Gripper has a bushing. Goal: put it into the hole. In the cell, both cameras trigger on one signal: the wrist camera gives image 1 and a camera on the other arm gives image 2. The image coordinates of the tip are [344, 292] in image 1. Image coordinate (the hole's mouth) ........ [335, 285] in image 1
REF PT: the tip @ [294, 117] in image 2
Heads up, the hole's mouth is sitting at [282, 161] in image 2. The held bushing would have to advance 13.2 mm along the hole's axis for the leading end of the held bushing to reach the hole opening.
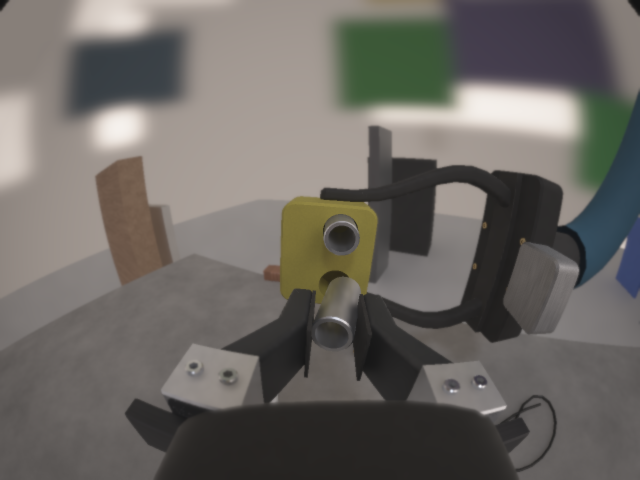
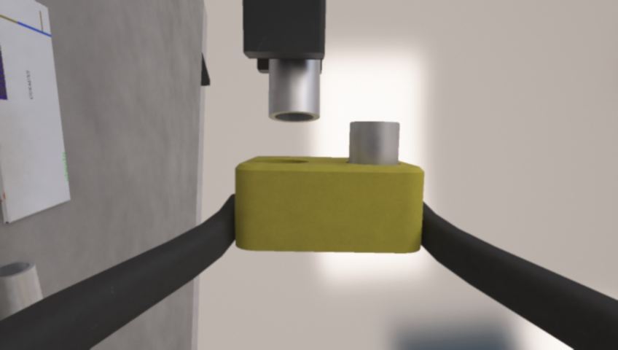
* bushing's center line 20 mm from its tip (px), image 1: [337, 316]
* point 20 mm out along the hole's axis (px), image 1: [335, 306]
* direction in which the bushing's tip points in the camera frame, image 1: [0.22, -0.31, 0.93]
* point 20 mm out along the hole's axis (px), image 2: [282, 94]
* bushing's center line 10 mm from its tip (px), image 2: [294, 83]
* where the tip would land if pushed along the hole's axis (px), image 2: [293, 162]
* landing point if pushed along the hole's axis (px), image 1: [342, 279]

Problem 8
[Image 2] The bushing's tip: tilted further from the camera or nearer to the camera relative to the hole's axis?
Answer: nearer

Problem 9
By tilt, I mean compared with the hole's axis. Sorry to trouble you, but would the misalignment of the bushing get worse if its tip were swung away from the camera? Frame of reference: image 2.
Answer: No

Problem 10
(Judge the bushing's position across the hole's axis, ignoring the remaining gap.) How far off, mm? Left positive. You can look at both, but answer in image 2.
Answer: -3.5 mm

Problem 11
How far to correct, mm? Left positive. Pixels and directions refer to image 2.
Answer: 3.5 mm

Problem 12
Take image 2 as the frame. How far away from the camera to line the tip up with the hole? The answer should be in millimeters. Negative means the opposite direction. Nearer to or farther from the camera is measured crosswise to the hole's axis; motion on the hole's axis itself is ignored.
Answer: 3.7

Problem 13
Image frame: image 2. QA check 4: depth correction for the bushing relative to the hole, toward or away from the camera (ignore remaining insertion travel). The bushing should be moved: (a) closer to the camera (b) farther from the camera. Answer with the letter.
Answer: b
